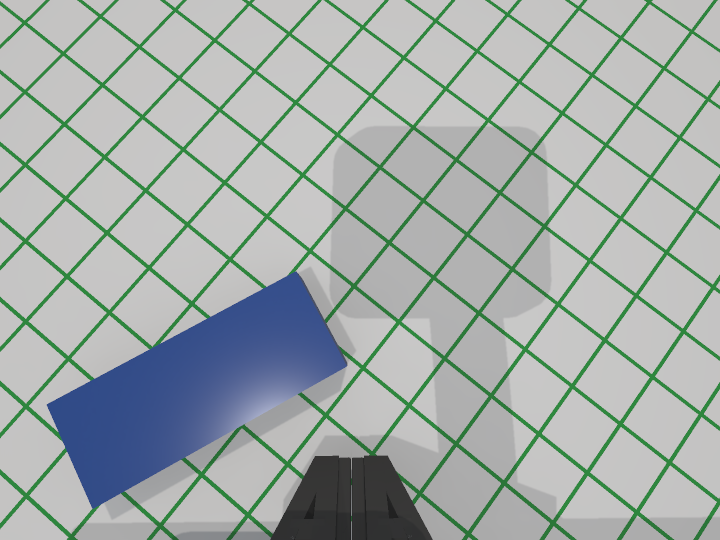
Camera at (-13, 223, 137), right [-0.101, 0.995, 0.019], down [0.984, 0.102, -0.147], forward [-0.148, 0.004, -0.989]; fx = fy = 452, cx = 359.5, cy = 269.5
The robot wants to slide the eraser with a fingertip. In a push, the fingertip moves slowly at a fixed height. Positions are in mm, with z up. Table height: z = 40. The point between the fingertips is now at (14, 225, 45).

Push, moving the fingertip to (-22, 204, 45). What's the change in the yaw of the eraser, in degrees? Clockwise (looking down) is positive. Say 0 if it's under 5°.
-49

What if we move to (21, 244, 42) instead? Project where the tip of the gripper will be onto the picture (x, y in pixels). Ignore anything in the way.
(442, 523)
